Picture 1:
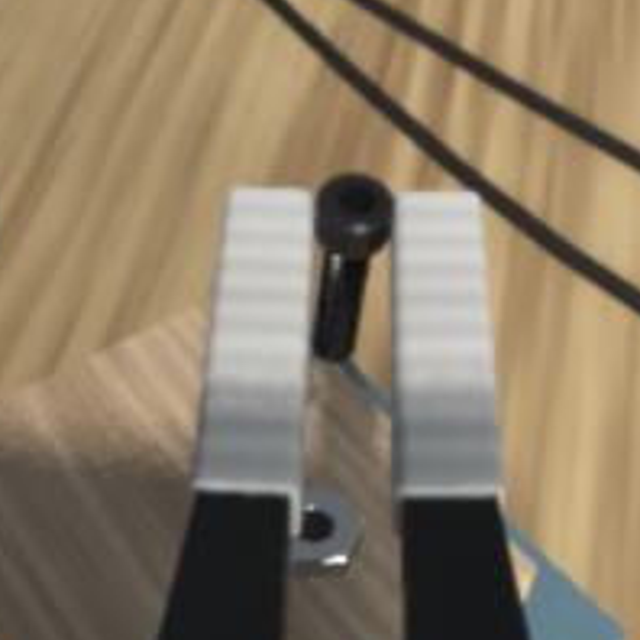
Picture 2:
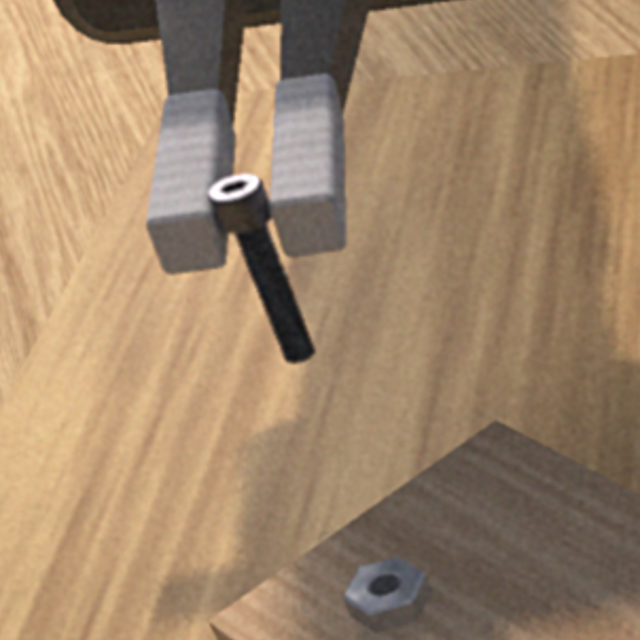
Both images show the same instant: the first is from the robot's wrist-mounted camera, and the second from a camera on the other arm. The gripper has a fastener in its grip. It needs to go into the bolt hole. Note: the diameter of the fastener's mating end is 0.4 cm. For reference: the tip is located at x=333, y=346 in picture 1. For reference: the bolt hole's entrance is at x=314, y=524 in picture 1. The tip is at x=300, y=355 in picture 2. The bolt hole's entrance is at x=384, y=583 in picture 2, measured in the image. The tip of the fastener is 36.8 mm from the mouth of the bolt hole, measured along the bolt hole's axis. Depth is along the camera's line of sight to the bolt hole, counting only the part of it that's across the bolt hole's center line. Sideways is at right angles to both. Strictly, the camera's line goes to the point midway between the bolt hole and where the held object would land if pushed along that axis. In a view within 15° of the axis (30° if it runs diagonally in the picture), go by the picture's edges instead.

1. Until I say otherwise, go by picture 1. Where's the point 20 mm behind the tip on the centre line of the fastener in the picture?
x=354, y=212
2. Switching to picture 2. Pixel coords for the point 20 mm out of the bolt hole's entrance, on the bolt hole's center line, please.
x=344, y=468
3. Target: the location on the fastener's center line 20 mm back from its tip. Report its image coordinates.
x=239, y=201
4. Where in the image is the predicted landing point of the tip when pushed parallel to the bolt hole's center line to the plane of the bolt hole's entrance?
x=378, y=580
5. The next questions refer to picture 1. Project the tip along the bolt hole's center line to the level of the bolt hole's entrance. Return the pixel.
x=320, y=529
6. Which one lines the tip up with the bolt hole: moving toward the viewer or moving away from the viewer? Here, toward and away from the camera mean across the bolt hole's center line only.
away
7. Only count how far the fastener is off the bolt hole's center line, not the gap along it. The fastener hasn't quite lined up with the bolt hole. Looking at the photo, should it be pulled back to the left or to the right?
It should be pulled back to the left.
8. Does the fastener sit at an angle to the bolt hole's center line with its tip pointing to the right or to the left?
left
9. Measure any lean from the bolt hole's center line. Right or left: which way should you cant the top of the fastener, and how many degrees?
Left, 3 degrees
